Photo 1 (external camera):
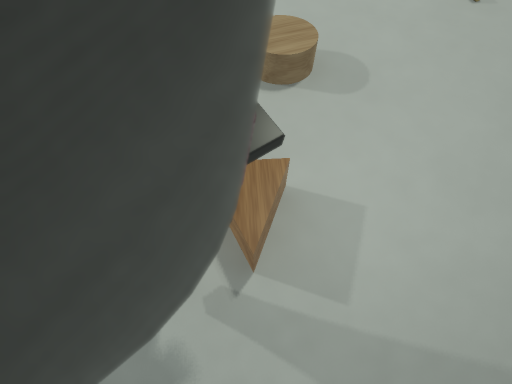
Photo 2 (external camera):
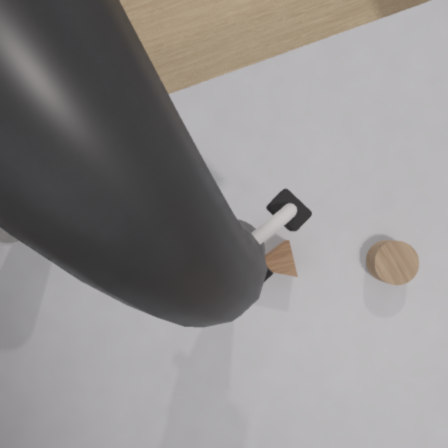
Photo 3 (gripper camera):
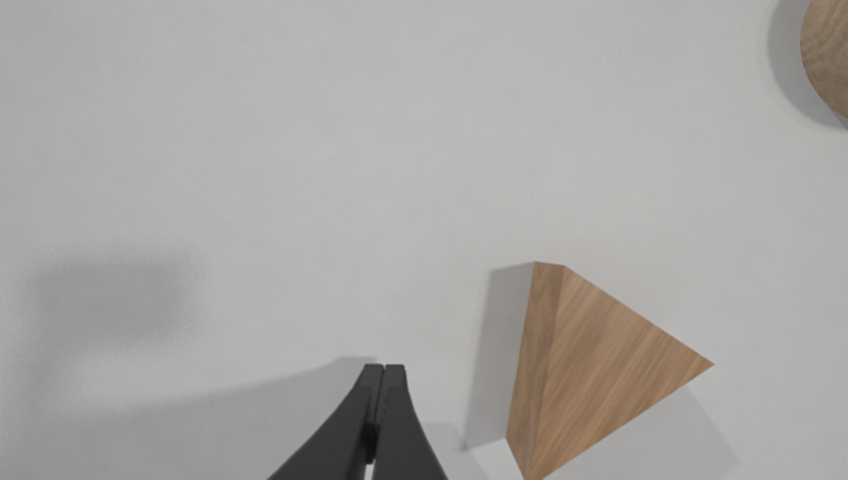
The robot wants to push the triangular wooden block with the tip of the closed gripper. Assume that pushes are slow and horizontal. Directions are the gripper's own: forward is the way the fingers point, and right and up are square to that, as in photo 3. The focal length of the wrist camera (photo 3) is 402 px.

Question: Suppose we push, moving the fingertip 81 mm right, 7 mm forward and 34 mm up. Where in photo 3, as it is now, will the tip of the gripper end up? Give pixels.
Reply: (628, 281)

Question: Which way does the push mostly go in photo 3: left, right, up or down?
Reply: right

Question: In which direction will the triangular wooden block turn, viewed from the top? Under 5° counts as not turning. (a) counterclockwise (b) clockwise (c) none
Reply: b

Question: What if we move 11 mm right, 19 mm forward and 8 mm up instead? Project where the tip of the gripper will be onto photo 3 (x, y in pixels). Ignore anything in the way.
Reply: (417, 335)
